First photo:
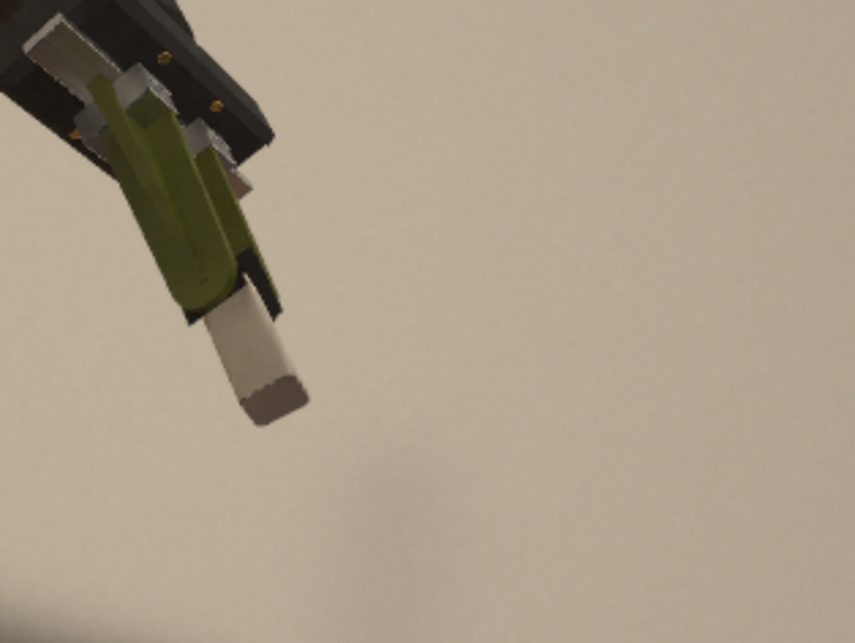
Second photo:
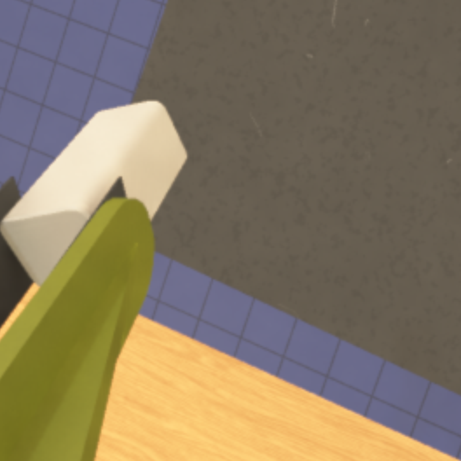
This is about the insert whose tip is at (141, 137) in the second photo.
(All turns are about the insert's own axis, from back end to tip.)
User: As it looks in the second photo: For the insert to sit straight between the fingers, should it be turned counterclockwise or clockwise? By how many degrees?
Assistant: clockwise, 13 degrees
